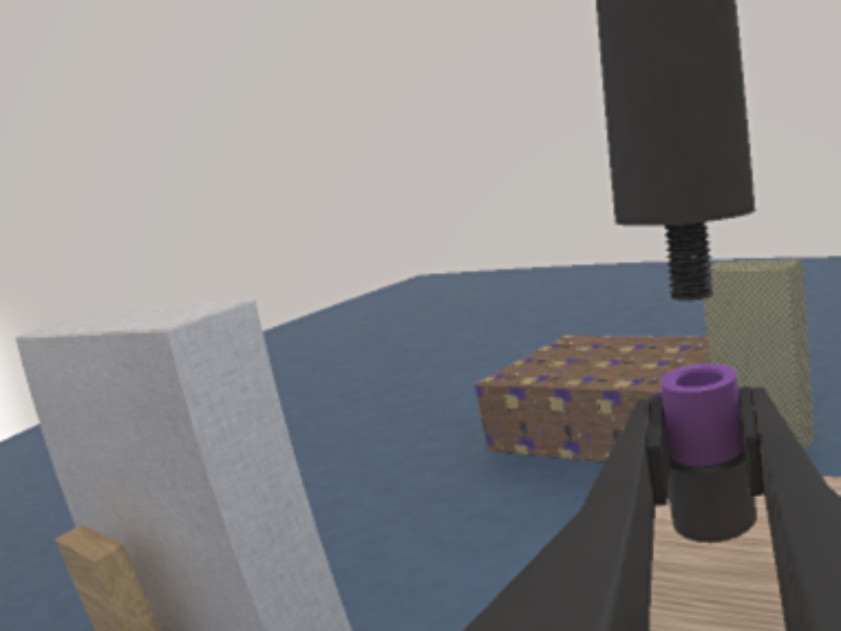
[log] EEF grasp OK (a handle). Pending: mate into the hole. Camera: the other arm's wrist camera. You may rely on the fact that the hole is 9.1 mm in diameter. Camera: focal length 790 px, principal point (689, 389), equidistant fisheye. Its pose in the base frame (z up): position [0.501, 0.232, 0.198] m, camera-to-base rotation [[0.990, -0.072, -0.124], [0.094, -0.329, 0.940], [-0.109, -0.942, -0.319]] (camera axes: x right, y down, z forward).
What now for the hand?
Swing the handle's back end 2° toward the viewer, pivoting on its leading end. Move the handle 1 mm to the left and 7 mm away from the viewer. Then push it straight in.

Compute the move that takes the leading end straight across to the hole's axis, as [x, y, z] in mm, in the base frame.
[-1.3, 6.5, 0.3]

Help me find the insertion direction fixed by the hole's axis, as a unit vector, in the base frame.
[0.00, 0.05, -1.00]

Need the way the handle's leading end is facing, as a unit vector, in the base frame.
[-0.02, 0.01, -1.00]

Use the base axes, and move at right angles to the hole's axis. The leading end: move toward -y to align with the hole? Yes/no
No

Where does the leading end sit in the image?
(692, 296)

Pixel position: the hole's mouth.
(698, 377)

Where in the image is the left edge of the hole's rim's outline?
(675, 379)

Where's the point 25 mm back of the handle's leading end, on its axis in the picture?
(679, 154)

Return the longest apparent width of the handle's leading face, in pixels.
44

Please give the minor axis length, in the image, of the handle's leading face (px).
9

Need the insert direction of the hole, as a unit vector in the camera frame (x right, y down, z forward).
[0.11, 0.92, 0.36]

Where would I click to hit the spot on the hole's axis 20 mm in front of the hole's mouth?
(686, 275)

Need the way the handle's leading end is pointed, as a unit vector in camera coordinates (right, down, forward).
[0.09, 0.94, 0.33]

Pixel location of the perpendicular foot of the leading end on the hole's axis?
(688, 287)

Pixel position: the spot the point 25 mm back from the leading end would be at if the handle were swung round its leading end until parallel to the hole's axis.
(675, 154)

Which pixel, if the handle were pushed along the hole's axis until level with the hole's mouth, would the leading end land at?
(702, 389)
